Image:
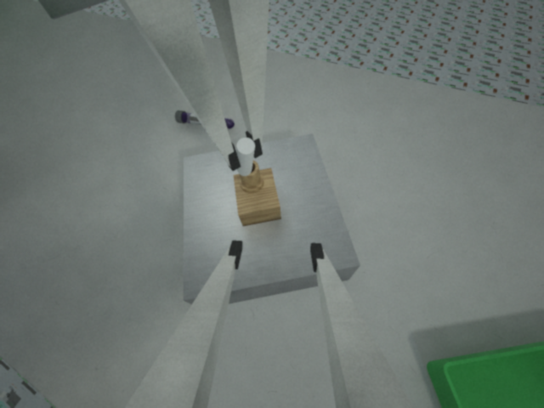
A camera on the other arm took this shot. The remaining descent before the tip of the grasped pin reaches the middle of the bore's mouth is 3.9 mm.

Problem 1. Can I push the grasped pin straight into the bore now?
No. Swing the grasped pin's top 7° left and 19° to the far side, pivoting on its lower end. Shift the grasped pin 3.4 mm right and 3.8 mm to the far side. Then push it straight in.
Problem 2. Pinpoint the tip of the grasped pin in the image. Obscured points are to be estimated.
(244, 169)
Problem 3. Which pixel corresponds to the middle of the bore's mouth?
(248, 167)
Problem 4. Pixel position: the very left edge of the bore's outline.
(240, 169)
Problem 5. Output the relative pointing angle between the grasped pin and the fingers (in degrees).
24
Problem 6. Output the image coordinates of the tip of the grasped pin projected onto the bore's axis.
(247, 164)
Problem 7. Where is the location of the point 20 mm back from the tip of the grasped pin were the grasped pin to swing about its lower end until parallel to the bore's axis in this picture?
(240, 152)
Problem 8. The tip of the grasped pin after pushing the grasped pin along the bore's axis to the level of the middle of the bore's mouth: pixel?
(245, 171)
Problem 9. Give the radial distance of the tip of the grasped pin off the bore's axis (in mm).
5.1
